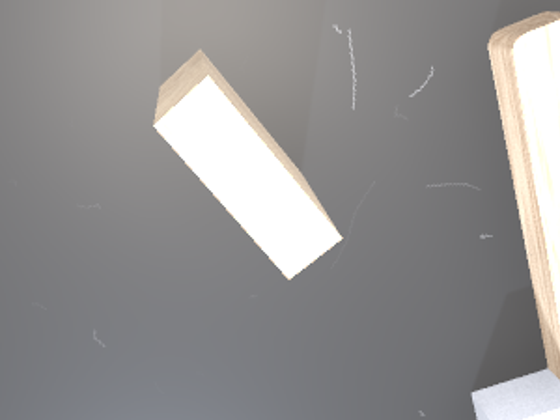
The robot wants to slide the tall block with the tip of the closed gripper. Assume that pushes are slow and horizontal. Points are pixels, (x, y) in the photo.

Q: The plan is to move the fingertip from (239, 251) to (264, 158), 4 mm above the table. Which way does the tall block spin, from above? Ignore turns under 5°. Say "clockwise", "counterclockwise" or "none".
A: counterclockwise
